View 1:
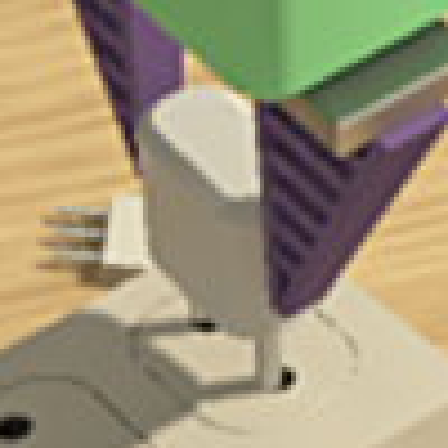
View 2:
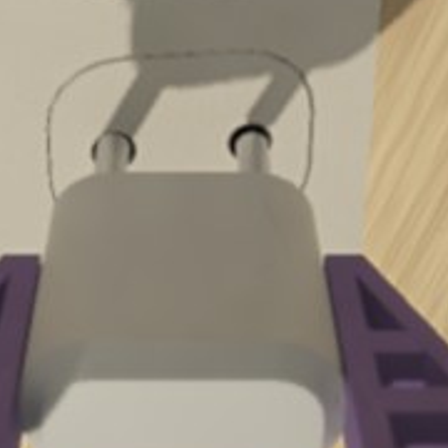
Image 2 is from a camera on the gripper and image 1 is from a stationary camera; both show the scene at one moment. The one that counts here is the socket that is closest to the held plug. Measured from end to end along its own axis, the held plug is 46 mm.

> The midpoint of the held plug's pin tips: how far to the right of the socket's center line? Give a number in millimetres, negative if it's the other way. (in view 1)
-1.1

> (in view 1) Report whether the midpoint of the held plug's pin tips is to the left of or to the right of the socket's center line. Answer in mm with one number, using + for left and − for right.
1.1

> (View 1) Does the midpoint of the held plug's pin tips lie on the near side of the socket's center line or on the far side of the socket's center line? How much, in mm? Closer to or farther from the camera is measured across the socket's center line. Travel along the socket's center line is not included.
0.8 mm to the near side

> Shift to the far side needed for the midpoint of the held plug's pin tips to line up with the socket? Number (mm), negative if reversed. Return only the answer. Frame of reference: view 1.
0.8

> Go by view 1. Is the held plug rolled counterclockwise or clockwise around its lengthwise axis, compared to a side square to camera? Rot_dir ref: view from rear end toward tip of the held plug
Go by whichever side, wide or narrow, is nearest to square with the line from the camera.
counterclockwise

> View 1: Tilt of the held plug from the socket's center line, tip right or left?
left

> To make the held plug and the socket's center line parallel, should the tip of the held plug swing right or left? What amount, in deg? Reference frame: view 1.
3 deg right

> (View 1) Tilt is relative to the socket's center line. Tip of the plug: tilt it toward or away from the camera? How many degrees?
Toward, 6°

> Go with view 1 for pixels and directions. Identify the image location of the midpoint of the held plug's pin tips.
(234, 346)

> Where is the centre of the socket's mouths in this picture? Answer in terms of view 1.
(242, 349)

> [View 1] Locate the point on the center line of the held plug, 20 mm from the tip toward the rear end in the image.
(230, 262)

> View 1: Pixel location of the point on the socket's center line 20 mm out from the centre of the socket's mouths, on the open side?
(229, 256)

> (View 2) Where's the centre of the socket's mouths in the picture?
(182, 146)

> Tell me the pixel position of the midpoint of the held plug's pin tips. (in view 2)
(182, 144)

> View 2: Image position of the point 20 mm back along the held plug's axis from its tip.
(182, 244)

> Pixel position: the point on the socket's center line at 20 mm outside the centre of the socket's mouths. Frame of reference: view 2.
(201, 244)

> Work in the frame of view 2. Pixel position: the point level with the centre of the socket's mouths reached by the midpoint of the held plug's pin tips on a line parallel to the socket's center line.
(181, 138)

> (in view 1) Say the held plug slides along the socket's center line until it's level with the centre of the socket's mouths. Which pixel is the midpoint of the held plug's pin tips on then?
(235, 353)
